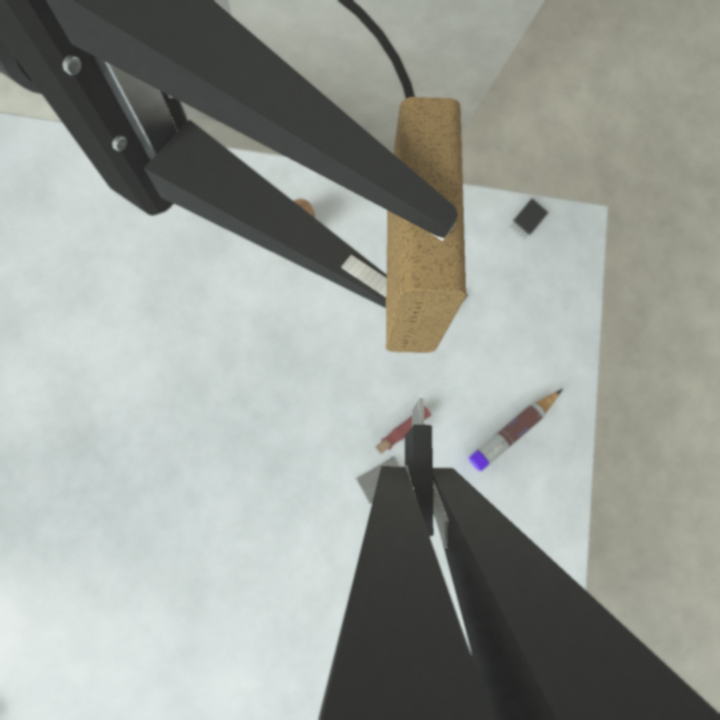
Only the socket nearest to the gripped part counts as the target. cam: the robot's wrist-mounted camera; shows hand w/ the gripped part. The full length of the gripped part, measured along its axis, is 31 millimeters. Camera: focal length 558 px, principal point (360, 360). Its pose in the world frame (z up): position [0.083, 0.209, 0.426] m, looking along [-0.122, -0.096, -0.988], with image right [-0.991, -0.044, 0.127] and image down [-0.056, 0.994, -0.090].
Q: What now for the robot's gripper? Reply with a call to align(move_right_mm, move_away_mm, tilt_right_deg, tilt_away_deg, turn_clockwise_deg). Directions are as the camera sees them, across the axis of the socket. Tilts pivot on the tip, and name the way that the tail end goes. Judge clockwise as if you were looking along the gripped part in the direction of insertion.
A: align(0.0, 0.0, 0, 0, 0)
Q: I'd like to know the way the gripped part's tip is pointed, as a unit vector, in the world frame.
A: [0.00, -0.99, -0.17]
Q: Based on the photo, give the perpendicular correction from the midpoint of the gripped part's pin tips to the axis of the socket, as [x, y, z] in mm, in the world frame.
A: [0.0, 0.0, 0.0]
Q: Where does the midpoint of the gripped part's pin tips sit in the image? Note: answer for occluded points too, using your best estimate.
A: (417, 404)
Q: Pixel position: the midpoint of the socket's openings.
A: (416, 313)
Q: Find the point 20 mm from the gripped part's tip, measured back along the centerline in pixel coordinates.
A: (417, 486)
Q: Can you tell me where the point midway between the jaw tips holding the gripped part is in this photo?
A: (415, 475)
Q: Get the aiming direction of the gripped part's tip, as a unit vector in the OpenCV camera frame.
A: [0.02, -0.96, 0.26]
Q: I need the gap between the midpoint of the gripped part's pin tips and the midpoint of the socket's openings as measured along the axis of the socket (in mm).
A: 24.0 mm
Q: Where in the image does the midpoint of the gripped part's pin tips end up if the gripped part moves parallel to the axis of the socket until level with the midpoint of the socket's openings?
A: (416, 313)
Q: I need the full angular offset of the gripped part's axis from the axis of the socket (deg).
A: 0°
